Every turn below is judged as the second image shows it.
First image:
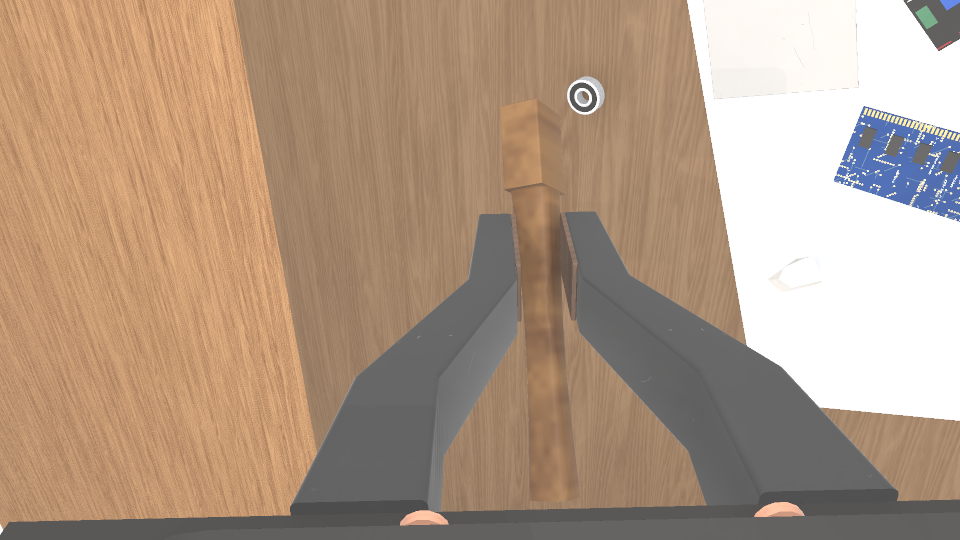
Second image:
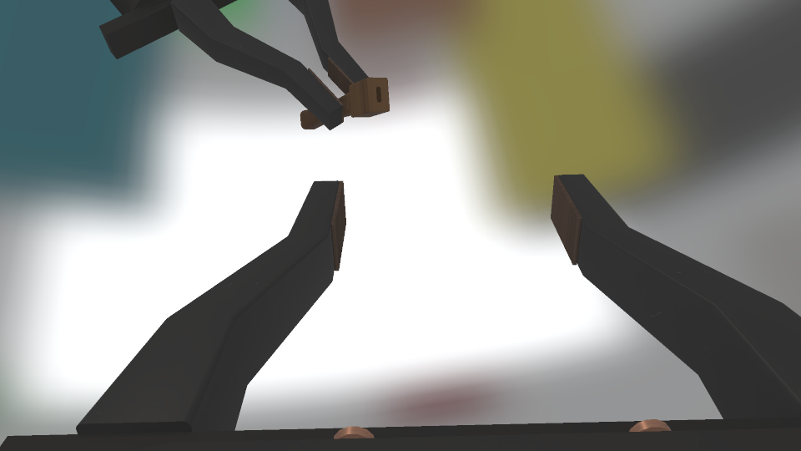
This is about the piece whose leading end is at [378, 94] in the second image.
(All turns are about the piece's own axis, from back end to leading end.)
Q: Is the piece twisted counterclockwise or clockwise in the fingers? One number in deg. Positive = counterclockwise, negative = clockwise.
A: -28
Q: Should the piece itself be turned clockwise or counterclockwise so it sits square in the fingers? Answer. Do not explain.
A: counterclockwise
